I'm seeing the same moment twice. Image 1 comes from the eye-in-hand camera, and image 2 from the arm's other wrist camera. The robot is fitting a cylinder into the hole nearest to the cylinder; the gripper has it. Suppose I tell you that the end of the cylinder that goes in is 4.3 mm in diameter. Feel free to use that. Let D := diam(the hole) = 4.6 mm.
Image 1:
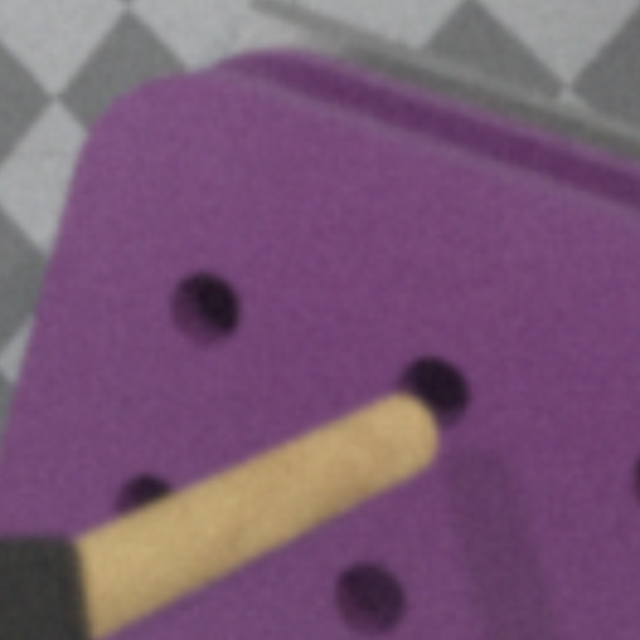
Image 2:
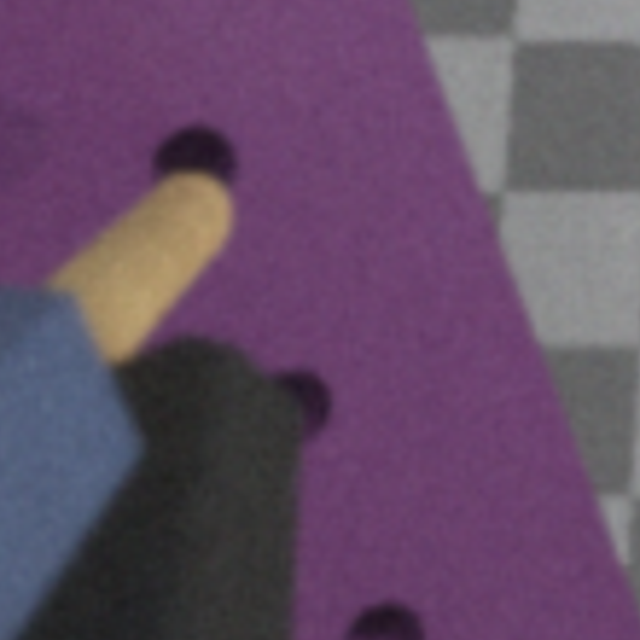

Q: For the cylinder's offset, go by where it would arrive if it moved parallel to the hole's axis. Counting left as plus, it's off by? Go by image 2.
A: 0.6 mm

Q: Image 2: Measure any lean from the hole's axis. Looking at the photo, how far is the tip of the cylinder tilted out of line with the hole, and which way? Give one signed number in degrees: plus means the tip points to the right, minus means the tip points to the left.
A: 9°

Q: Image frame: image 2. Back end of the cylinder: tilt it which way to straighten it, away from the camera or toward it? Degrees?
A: Away from the camera, 15°

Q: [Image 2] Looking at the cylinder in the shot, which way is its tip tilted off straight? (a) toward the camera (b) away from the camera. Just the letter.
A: b

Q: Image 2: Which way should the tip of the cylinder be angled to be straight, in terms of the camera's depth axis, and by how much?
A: Toward the camera, 15°
